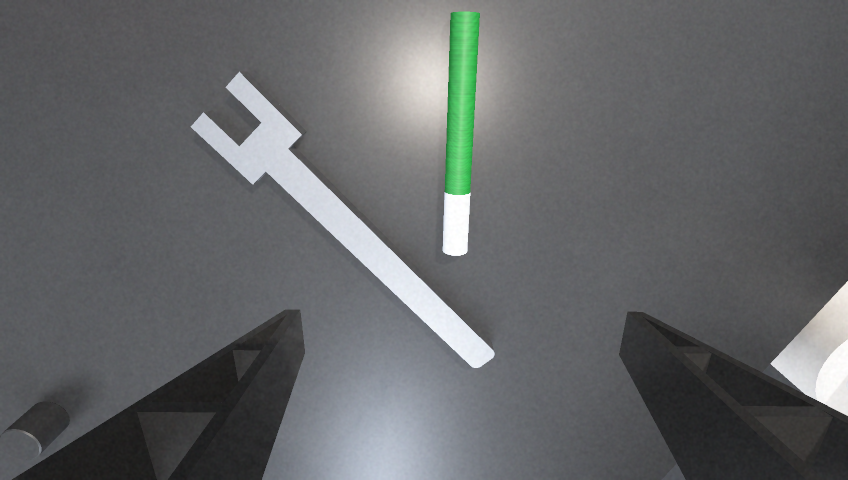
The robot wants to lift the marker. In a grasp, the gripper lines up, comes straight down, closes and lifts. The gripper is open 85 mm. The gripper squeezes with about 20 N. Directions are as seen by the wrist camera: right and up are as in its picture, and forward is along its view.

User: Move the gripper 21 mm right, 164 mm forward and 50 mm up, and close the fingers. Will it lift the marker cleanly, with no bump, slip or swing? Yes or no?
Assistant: Yes

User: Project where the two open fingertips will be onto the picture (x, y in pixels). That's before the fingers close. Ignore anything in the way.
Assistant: [406, 200] and [541, 200]
